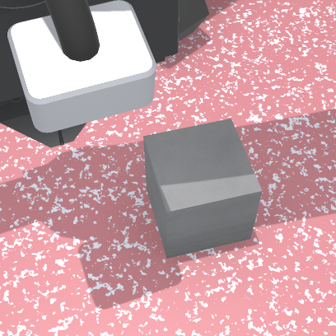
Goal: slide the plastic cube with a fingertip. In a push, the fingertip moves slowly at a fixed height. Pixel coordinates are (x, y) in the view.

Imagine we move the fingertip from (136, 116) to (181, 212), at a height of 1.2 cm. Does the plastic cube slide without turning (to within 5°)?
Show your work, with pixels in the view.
In the view, it goes mostly down.
The center of mass is at (198, 189). Projected to the push's height, it's at (197, 202).
The push's line passes left of the center of mass.
Pushing down, left of the center of mass, turns it counterclockwise.
Answer: No
